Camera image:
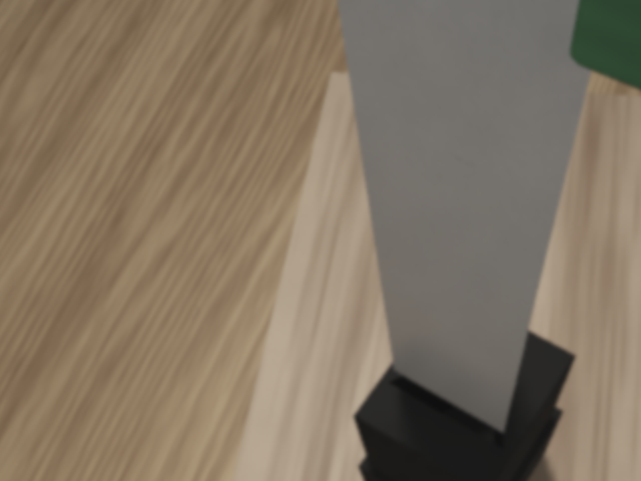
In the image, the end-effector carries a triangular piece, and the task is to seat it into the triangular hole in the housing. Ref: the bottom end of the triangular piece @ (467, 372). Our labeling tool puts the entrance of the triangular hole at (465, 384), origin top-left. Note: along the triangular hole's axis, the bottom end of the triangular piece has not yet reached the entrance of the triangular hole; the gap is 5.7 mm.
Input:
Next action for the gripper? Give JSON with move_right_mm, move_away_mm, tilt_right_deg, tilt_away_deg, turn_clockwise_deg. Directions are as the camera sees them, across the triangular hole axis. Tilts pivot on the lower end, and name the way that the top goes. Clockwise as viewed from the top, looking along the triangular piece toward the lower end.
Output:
{"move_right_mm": -0.1, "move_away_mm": -0.1, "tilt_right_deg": 0, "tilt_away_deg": 0, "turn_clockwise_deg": 0}
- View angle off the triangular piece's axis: 27 degrees
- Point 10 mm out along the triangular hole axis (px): (467, 361)
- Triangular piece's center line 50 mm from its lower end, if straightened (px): (481, 189)
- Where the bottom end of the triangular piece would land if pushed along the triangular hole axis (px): (466, 384)
